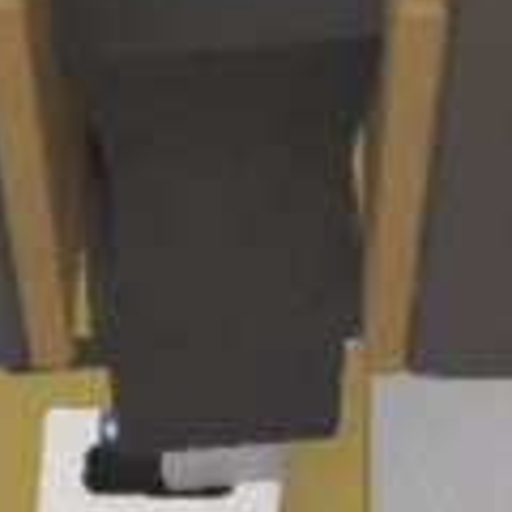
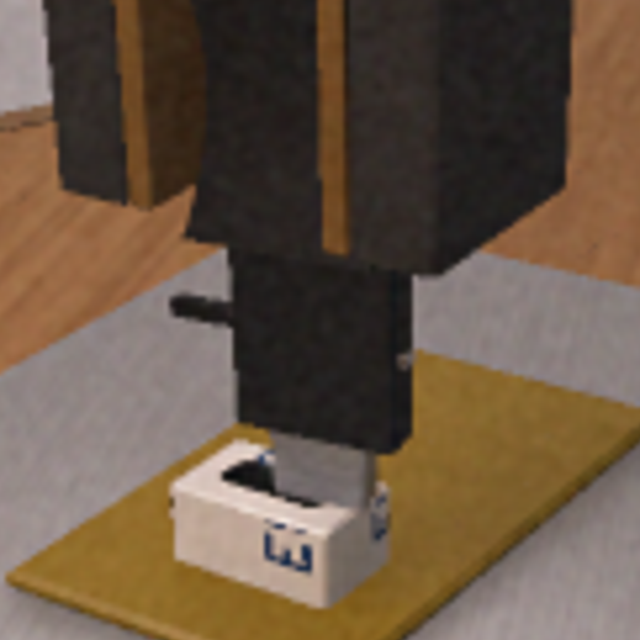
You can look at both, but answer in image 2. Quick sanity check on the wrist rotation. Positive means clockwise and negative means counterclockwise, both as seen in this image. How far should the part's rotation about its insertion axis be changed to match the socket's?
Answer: 7°
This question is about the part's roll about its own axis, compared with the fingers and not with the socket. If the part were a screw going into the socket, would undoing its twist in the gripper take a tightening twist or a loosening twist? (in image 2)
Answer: It would take a tightening twist of 7 degrees.
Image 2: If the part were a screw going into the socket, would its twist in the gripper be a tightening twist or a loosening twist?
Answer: It would be a loosening twist of 7 degrees.
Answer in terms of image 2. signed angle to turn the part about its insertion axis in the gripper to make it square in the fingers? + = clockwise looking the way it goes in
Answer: +7°
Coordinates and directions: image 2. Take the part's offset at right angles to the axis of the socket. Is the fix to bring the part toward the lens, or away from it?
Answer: Away from the lens, 2.8 mm.
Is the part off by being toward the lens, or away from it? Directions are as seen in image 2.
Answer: Toward the lens, 2.8 mm.
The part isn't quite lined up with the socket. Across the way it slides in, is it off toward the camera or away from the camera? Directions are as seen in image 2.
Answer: toward
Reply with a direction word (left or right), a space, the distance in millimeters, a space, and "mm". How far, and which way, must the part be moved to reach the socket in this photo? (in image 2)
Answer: left 4.2 mm
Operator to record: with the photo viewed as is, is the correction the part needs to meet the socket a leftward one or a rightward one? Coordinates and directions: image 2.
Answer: Leftward
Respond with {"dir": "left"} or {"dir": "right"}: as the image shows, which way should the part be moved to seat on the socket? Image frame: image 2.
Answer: {"dir": "left"}
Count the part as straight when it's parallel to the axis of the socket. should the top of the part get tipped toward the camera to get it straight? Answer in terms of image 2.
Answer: no
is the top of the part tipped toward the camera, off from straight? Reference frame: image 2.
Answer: yes
